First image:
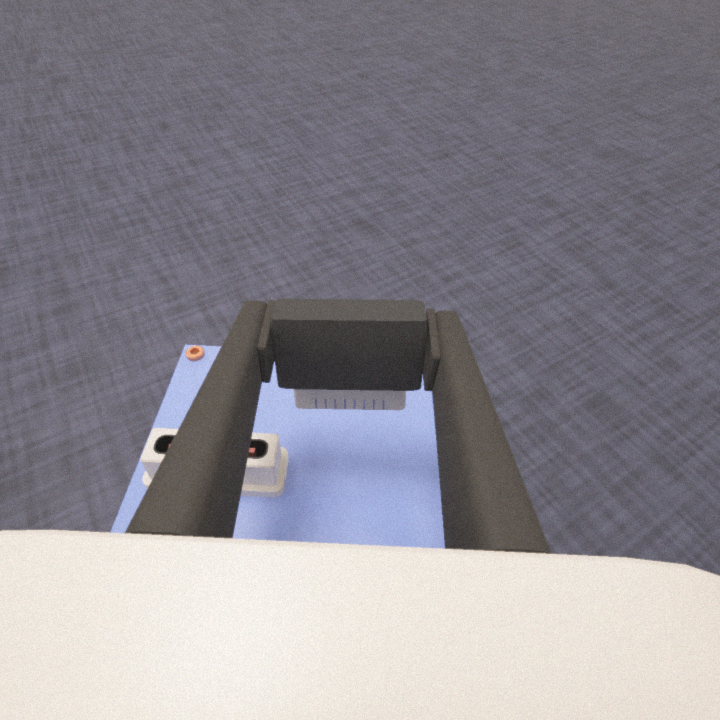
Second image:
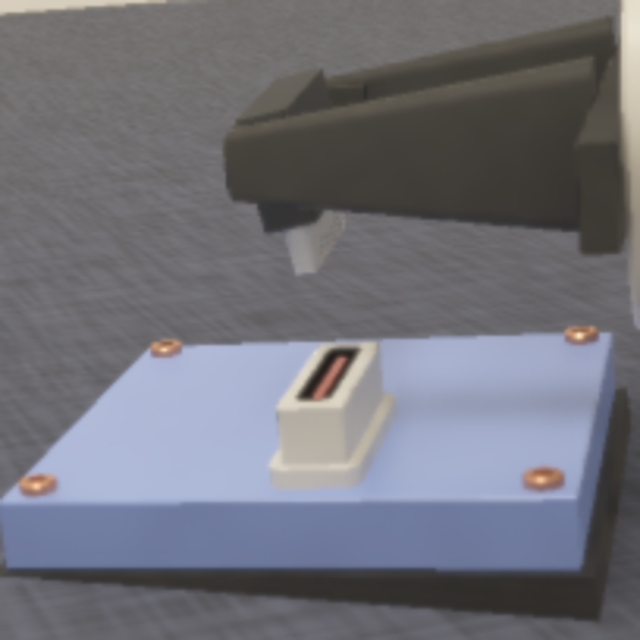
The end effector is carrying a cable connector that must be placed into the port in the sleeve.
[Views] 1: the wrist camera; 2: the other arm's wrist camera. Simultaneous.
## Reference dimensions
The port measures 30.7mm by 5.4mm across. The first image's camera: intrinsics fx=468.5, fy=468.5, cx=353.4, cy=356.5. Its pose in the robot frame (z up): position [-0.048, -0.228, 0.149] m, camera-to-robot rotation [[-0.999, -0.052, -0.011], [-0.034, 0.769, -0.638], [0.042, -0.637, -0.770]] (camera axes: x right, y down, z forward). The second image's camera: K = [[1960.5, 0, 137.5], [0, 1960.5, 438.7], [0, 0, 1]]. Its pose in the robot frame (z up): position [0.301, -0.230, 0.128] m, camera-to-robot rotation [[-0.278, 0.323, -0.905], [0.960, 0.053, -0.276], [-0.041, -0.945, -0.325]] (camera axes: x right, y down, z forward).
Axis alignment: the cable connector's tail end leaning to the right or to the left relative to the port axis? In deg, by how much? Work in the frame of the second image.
left, 9.5 degrees
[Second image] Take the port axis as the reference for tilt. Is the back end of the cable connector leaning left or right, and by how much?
Left, 9.5°
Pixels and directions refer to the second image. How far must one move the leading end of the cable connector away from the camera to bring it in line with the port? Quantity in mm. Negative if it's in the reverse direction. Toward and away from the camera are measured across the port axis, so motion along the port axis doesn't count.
-39.0
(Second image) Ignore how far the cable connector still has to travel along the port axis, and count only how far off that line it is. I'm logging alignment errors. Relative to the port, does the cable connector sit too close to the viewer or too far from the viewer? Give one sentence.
It sits too far from the viewer.
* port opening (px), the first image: [211, 446]
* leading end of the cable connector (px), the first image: [350, 404]
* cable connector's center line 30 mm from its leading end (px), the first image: [349, 310]
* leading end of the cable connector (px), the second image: [321, 250]
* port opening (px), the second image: [329, 372]
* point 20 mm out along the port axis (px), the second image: [319, 257]
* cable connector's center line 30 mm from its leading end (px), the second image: [280, 94]
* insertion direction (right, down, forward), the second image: [0.11, 0.95, 0.30]
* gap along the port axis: 12.3 mm
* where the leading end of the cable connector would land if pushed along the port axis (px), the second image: [327, 314]
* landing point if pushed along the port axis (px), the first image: [348, 430]
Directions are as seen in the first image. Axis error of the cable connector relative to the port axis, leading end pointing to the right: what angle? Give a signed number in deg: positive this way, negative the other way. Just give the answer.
0.8
